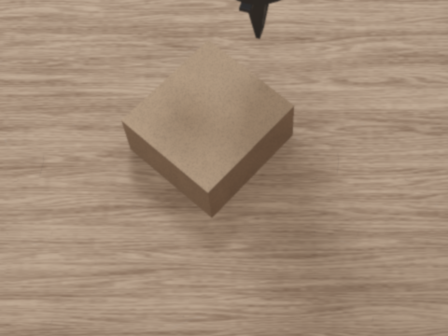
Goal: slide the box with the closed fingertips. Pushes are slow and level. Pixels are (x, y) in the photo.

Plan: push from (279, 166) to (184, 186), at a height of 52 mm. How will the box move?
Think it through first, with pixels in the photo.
In the photo, it goes mostly left.
The center of mass is at (210, 128). Projected to the push's height, it's at (208, 119).
The push's line passes below the center of mass.
Pushing left, below the center of mass, turns it clockwise.
Answer: It slides, and turns clockwise by about 20° (seen from above).
